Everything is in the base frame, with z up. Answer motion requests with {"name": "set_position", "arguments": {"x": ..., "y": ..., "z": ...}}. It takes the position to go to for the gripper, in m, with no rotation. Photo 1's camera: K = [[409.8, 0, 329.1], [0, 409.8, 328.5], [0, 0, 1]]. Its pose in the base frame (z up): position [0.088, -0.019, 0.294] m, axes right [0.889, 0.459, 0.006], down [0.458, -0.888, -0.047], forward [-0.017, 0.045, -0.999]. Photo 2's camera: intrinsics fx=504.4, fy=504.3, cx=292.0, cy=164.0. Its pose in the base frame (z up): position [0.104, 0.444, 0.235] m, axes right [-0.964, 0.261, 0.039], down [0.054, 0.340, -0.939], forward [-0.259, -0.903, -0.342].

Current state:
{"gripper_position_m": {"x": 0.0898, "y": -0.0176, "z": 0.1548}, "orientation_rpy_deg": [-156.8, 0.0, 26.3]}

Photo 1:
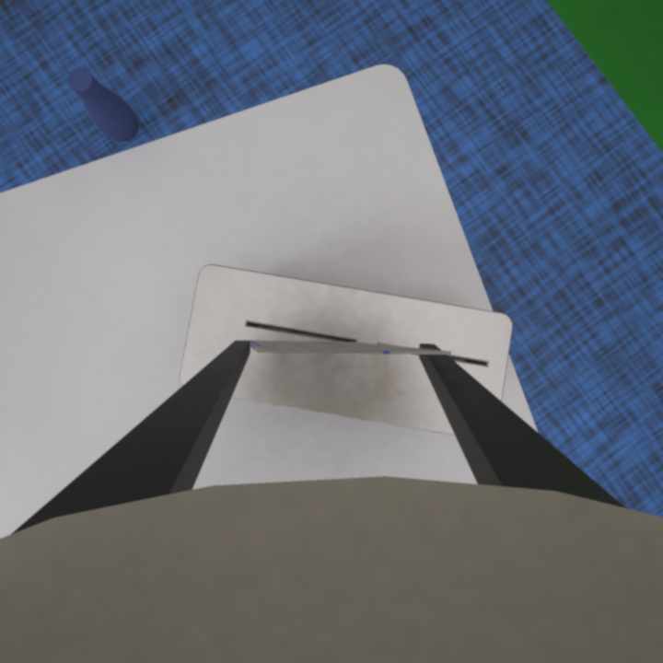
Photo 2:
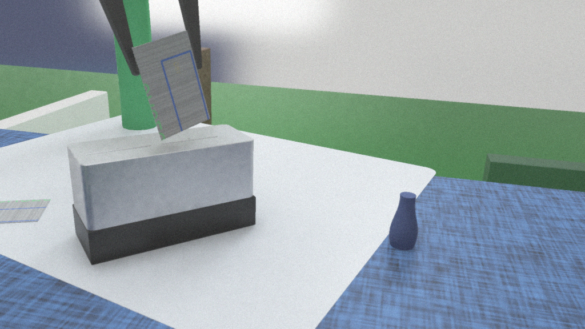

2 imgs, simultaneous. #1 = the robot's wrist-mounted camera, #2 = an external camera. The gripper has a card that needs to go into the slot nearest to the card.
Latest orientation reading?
[-156.8, 0.0, 26.3]

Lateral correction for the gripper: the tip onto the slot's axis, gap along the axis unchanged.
{"name": "set_position", "arguments": {"x": 0.0865, "y": -0.0139, "z": 0.1548}}

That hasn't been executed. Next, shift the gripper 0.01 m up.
{"name": "set_position", "arguments": {"x": 0.0898, "y": -0.0176, "z": 0.1648}}
